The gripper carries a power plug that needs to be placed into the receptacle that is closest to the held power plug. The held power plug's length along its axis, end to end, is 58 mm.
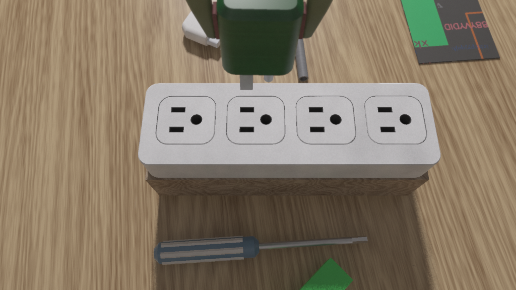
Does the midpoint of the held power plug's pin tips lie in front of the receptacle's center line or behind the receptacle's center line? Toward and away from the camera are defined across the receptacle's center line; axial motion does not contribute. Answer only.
behind
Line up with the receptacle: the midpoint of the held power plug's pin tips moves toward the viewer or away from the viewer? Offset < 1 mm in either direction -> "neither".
toward
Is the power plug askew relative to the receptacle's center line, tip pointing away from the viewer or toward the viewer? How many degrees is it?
1 deg toward
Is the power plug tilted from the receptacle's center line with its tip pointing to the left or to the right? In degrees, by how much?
2 deg left
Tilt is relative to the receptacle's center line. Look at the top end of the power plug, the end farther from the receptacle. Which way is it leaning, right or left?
Right
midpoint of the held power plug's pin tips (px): (256, 78)
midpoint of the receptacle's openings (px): (255, 119)
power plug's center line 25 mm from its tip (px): (258, 46)
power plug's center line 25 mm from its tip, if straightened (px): (256, 47)
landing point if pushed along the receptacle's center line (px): (257, 109)
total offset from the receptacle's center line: 6 mm
